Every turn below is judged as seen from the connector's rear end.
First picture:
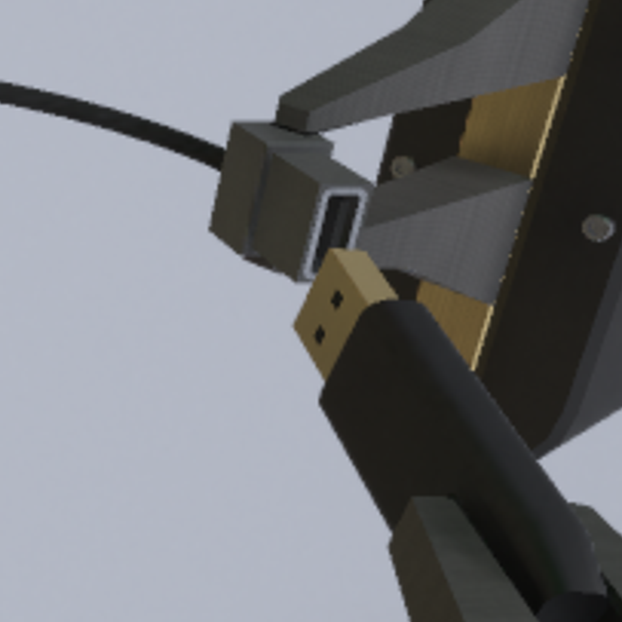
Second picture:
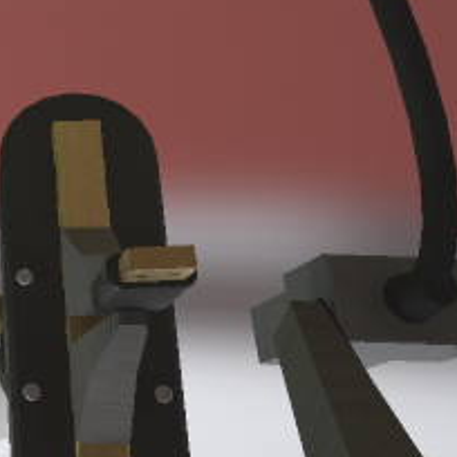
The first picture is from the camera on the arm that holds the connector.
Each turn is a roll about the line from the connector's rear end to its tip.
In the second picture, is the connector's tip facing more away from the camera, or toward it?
toward
